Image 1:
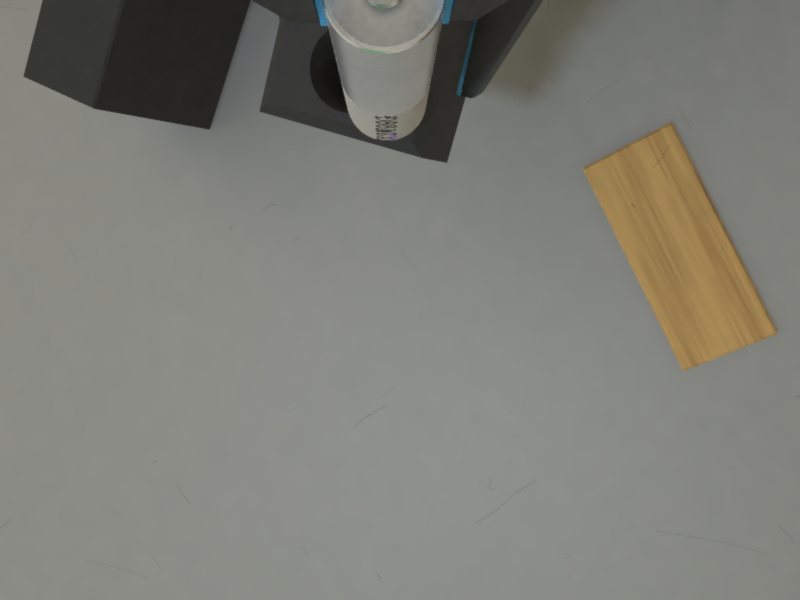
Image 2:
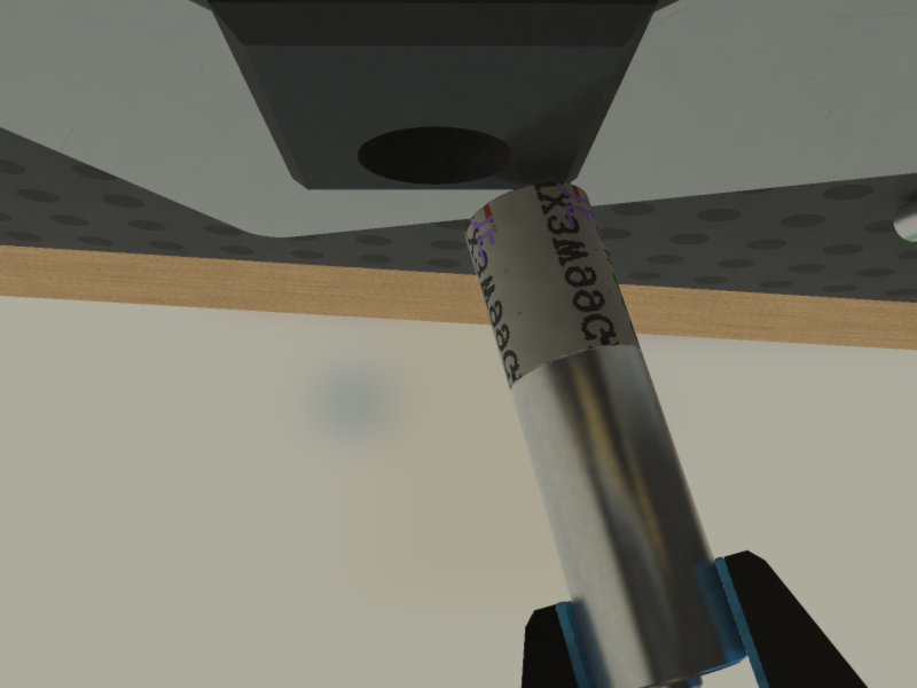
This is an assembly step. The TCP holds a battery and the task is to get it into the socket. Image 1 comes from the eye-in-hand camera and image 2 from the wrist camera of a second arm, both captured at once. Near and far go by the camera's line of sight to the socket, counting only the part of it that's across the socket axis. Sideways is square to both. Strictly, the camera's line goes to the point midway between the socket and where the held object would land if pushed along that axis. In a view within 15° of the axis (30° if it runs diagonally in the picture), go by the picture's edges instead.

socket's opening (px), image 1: [351, 67]
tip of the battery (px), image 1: [386, 101]
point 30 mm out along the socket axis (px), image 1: [285, 34]
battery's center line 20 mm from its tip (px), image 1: [385, 68]
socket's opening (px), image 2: [435, 158]
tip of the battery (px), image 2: [525, 215]
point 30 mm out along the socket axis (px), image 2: [437, 437]
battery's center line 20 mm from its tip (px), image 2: [578, 379]
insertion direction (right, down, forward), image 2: [-0.01, -0.99, 0.16]
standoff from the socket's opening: 5.0 mm
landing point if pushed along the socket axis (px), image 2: [524, 172]
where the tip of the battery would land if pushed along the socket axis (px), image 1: [394, 104]
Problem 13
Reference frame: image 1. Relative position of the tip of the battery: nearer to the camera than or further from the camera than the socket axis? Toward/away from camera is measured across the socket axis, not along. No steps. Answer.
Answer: nearer
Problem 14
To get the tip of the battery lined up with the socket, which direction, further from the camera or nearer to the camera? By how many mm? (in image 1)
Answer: 10.6 mm further
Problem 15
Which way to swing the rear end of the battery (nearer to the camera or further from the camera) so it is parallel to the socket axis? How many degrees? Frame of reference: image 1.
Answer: 12 degrees further
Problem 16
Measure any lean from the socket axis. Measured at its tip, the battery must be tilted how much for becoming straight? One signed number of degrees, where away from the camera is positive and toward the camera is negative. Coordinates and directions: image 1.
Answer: -12°
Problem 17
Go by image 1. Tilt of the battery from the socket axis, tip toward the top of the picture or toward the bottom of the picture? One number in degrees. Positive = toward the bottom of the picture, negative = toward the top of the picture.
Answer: 13
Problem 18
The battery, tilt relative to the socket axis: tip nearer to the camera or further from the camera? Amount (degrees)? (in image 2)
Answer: 11 degrees further
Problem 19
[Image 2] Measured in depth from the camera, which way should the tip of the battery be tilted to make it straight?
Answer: Toward the camera
